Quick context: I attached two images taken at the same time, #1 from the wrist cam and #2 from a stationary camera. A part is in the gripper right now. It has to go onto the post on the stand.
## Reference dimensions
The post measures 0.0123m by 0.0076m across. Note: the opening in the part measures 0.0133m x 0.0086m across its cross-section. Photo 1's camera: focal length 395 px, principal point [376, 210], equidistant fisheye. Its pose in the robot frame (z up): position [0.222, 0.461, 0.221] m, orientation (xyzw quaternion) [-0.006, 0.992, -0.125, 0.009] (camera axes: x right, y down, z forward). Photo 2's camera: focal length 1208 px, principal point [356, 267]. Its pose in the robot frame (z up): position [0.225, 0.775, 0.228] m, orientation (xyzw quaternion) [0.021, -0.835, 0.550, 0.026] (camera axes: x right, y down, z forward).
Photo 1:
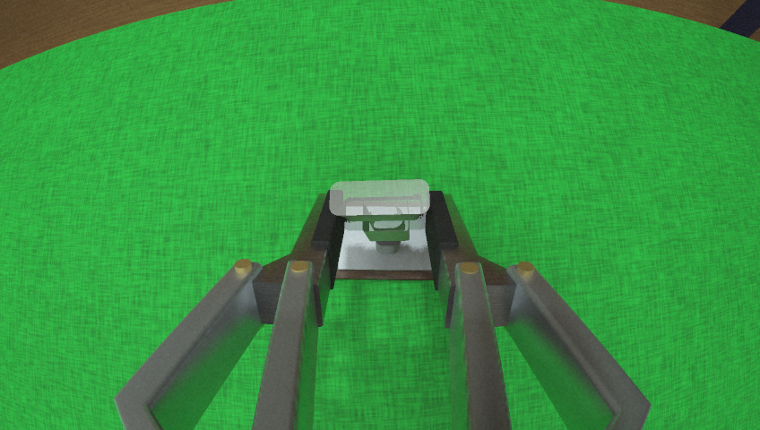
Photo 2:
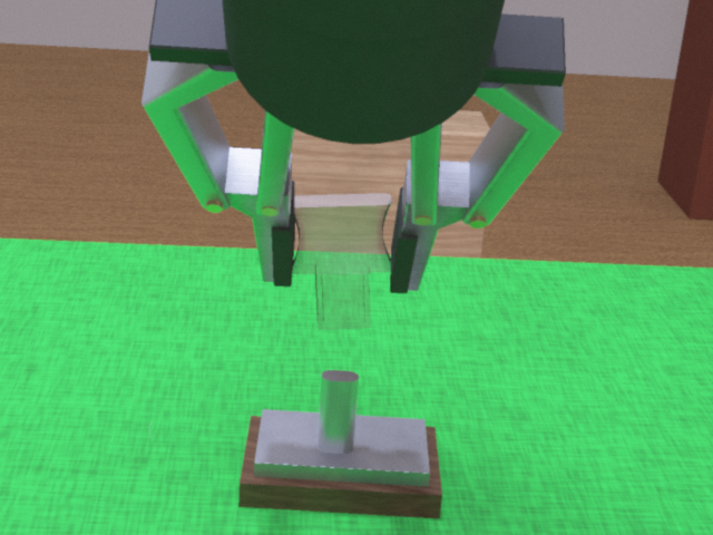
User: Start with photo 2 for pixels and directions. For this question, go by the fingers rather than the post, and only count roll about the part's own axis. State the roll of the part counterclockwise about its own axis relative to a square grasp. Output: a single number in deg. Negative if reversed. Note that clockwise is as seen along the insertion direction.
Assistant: 0

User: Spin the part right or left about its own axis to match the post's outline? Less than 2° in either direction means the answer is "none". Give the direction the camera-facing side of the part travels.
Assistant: none

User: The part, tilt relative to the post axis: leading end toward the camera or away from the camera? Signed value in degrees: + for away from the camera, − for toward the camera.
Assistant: -1

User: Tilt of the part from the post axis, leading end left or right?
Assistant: right

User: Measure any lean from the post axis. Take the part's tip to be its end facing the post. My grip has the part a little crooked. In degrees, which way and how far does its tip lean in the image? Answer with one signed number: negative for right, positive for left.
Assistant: -6°
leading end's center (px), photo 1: [389, 226]
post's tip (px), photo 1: [388, 237]
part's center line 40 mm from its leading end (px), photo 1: [379, 198]
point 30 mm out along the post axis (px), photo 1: [389, 224]
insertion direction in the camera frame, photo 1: [0.02, 0.25, 0.97]
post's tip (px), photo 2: [340, 375]
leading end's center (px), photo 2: [344, 321]
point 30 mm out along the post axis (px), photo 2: [346, 291]
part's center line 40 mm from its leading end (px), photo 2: [339, 203]
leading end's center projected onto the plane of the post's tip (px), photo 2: [340, 374]
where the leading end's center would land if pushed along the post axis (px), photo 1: [388, 235]

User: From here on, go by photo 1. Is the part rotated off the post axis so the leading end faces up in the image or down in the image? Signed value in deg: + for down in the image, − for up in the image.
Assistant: 1
